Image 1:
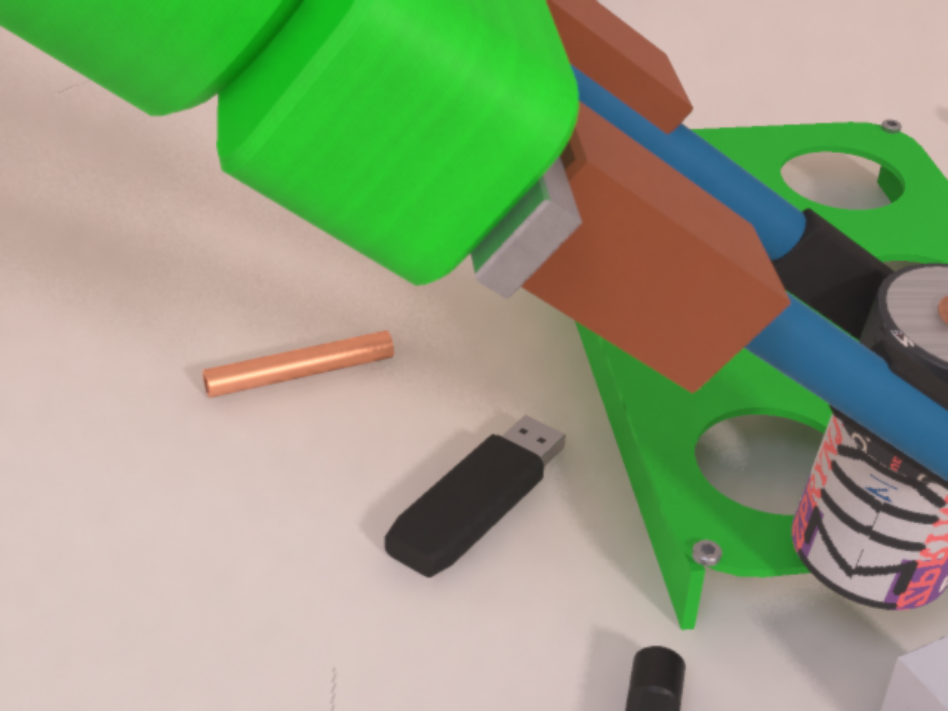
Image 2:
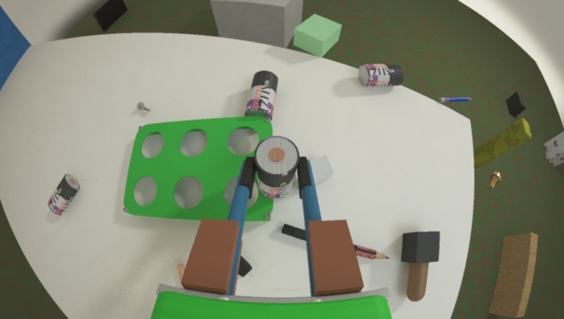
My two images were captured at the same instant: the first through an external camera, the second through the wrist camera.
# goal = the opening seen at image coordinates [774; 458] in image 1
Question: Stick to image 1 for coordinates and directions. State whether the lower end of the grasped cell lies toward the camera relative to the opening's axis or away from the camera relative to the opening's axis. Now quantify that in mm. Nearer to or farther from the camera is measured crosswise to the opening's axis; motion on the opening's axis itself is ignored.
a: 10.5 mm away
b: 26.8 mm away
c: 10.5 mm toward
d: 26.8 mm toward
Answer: d

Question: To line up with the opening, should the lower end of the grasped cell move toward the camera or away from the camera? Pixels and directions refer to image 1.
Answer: Away

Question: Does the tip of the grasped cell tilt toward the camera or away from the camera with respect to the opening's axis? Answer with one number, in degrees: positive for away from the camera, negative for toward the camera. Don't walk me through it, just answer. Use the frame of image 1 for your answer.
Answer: +1

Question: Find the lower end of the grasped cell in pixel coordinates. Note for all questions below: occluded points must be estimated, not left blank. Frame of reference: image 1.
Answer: (870, 548)

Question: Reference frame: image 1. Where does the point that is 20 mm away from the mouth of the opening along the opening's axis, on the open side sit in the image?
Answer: (789, 389)

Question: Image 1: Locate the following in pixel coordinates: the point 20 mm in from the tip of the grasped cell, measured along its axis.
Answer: (900, 479)

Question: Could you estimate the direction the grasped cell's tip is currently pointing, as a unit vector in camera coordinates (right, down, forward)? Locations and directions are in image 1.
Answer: [-0.12, 0.76, 0.64]

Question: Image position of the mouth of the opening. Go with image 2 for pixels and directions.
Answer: (240, 192)

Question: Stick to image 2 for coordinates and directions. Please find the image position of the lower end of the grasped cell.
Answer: (274, 182)

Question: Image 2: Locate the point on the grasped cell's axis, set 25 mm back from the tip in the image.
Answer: (275, 173)

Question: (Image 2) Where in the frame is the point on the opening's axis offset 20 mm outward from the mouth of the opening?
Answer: (236, 187)

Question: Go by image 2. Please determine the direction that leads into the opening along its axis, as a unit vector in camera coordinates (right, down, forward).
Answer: [0.00, 0.35, 0.94]

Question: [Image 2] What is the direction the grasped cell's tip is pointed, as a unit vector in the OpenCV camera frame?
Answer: [-0.05, 0.42, 0.90]

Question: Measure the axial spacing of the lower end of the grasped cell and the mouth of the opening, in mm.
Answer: 5.8 mm

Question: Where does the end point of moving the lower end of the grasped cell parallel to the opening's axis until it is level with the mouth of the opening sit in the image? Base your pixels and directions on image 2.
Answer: (275, 183)

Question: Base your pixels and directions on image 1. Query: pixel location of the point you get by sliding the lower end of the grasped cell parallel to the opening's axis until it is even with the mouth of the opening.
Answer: (865, 568)
